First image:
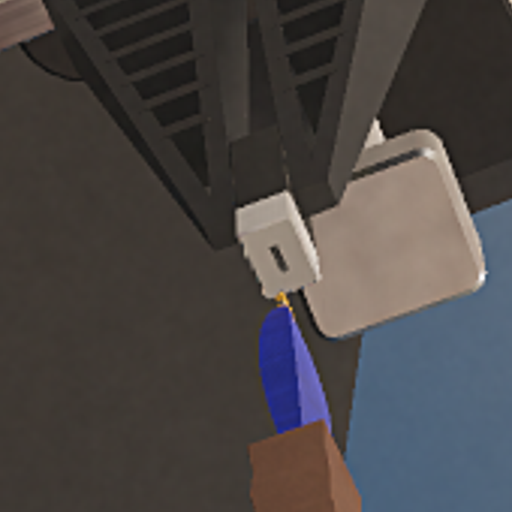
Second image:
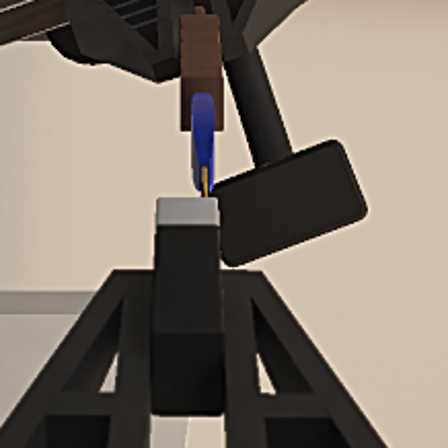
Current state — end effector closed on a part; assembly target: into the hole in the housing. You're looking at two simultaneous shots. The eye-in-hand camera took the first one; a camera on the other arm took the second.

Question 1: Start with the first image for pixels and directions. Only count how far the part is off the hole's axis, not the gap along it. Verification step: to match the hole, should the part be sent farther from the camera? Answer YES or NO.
YES

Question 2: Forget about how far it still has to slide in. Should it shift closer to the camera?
No

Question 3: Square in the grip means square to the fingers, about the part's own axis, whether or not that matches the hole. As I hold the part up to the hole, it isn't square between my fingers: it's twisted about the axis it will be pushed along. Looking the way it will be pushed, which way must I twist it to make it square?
Clockwise

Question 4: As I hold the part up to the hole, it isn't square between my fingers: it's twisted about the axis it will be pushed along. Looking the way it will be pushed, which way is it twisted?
Counterclockwise

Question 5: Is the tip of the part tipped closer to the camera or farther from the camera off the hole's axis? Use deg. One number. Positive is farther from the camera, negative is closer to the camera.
0
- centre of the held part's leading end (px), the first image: (284, 297)
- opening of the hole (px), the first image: (279, 259)
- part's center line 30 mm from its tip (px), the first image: (304, 467)
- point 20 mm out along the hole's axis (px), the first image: (289, 347)
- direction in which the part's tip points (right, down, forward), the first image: [-0.05, -0.45, 0.89]
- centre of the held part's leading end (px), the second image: (205, 197)
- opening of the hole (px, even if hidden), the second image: (187, 233)
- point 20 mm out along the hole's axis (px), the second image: (186, 155)
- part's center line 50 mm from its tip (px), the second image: (200, 59)
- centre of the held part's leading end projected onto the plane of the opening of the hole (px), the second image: (208, 300)
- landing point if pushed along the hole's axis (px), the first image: (271, 190)

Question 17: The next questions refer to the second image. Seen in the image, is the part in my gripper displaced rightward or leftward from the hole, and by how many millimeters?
Rightward, 2 mm

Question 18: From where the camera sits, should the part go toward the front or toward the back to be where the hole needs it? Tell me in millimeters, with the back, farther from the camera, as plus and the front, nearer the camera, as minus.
-9 mm

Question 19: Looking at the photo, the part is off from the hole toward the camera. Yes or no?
No
